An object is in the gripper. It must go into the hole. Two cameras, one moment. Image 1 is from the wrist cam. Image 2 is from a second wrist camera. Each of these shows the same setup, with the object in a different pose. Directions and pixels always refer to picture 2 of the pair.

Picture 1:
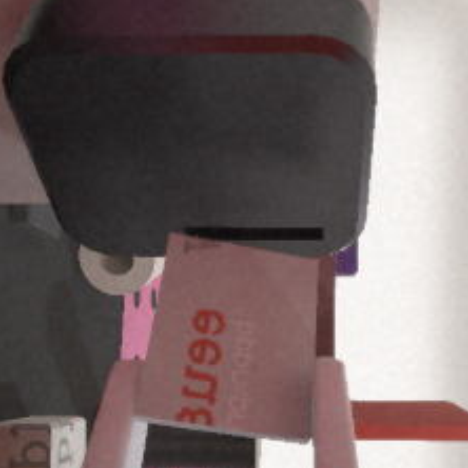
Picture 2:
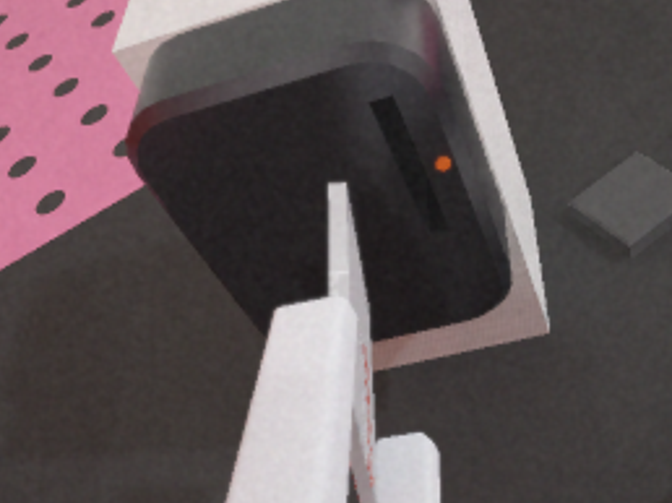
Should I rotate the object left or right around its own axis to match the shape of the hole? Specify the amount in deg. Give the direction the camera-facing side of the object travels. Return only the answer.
left, 14°
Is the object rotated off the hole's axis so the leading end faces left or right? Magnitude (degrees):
left, 3°
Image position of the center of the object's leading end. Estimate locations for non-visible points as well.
[350, 250]
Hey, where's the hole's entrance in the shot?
[412, 170]
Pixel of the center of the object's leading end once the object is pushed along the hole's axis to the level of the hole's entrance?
[352, 187]
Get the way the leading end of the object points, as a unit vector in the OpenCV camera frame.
[-0.09, -0.79, 0.61]
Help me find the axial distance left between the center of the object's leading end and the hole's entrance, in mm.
12.4 mm

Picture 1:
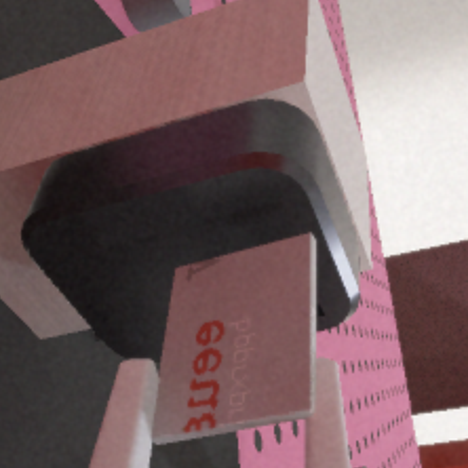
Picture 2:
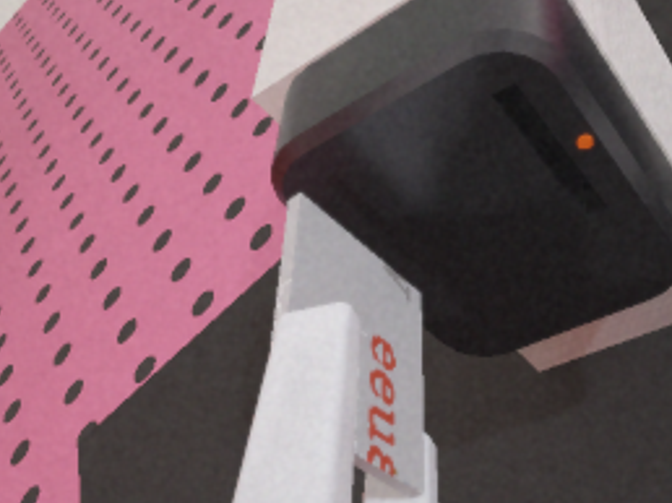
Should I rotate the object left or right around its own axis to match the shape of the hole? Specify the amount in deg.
right, 2°
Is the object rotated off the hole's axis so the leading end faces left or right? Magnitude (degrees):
left, 3°
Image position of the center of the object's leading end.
[358, 248]
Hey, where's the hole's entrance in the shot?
[554, 156]
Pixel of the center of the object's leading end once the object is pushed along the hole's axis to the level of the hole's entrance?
[363, 202]
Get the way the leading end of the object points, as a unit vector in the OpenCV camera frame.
[-0.03, -0.78, 0.62]
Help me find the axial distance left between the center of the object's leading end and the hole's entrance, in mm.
8.8 mm

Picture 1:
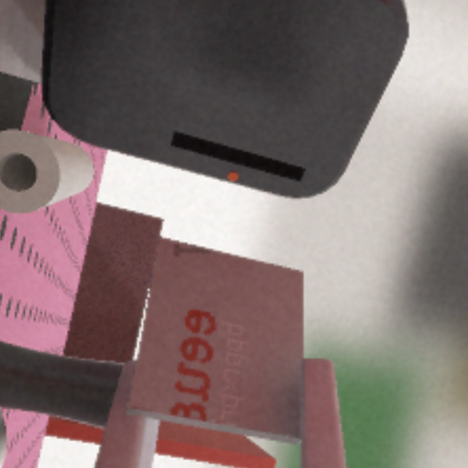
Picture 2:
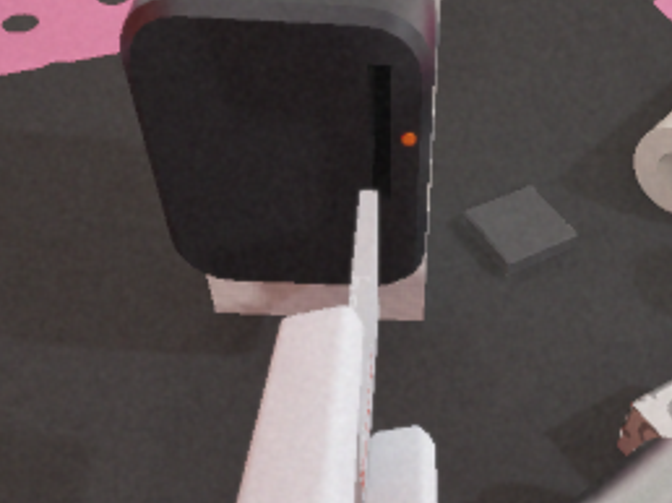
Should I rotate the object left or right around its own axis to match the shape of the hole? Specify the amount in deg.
0°
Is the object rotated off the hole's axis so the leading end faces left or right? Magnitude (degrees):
0°
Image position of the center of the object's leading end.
[370, 257]
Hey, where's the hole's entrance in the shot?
[379, 136]
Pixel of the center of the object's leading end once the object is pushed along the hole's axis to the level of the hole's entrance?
[380, 134]
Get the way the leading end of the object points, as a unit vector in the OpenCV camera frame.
[0.01, -0.79, 0.62]
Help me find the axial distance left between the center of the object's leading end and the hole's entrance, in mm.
26.1 mm

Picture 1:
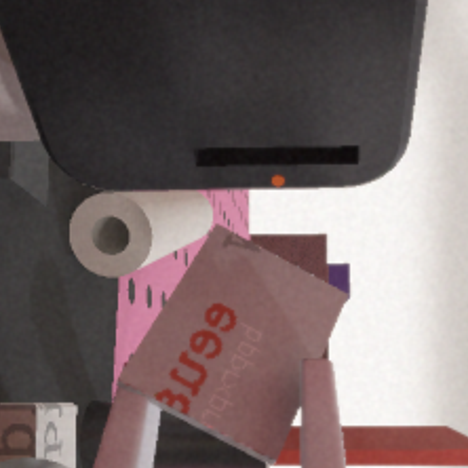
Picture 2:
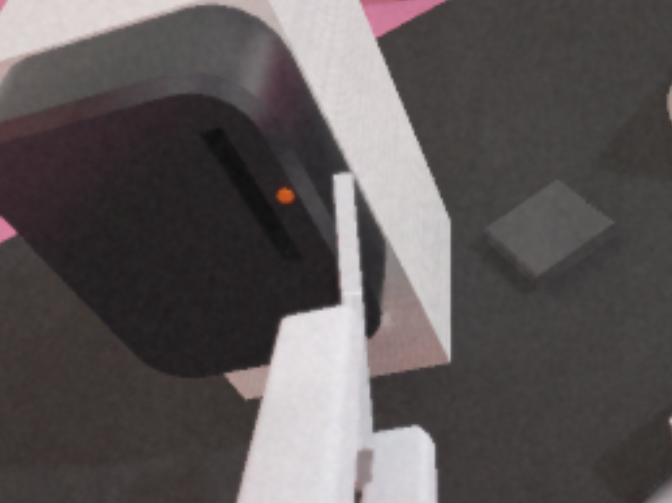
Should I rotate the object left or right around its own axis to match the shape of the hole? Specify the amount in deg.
left, 21°
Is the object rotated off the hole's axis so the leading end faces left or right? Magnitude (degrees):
left, 11°
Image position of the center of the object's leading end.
[344, 222]
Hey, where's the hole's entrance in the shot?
[255, 202]
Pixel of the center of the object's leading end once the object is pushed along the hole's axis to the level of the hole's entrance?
[350, 176]
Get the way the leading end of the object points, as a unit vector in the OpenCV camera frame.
[-0.10, -0.94, 0.33]
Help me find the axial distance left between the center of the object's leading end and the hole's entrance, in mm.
8.7 mm
